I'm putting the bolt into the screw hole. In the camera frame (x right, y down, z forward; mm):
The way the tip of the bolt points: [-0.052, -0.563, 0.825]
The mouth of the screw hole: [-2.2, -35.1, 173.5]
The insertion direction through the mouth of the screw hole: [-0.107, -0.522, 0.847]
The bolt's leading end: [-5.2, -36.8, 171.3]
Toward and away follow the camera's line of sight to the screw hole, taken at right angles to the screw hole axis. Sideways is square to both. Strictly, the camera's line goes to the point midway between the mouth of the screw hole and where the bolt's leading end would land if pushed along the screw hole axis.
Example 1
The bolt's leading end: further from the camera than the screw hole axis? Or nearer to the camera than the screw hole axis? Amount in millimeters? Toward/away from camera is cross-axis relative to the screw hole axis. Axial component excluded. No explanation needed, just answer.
3 mm nearer
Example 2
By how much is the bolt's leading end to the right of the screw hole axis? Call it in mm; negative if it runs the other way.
-2
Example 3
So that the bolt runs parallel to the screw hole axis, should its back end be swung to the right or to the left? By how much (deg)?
3.6° right
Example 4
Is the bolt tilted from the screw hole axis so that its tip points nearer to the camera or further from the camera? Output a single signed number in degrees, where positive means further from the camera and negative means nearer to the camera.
-1.9
